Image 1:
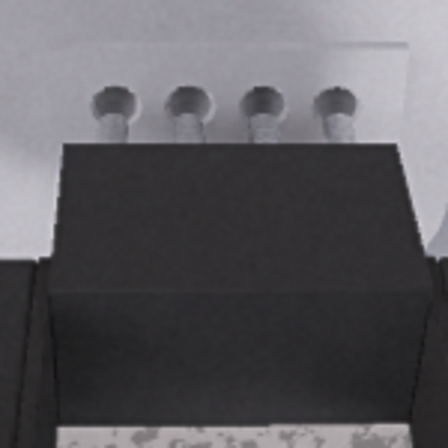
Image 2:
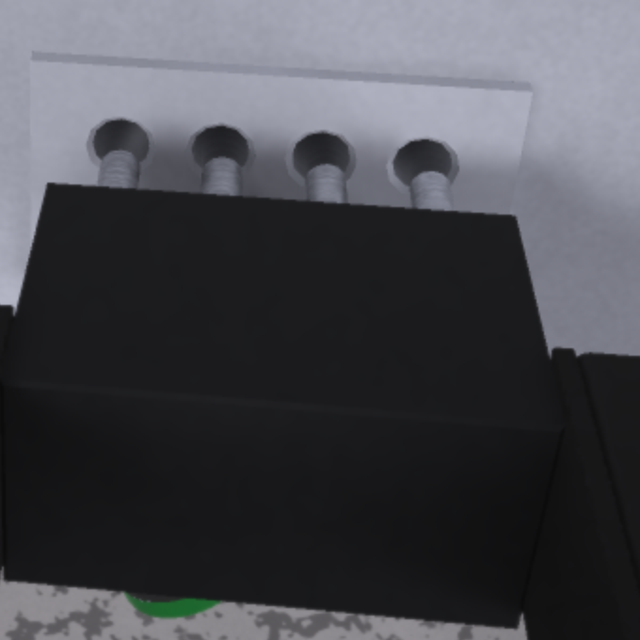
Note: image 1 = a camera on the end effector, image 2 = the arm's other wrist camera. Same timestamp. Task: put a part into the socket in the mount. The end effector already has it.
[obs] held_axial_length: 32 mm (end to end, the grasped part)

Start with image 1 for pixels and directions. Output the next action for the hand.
It's lined up and straight, so guide it straight in.
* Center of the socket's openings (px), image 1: x=226, y=137
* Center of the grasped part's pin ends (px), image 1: x=224, y=156
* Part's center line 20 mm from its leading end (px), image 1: x=233, y=274
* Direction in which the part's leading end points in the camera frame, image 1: [0.00, -0.57, 0.82]
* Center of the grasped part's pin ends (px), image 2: x=269, y=220
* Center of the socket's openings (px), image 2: x=266, y=199
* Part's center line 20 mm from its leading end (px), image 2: x=268, y=382
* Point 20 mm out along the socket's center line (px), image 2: x=264, y=352
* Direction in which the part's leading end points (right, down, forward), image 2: [0.11, -0.52, 0.85]
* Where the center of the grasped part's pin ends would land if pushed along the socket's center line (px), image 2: x=270, y=197
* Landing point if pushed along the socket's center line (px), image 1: x=223, y=139
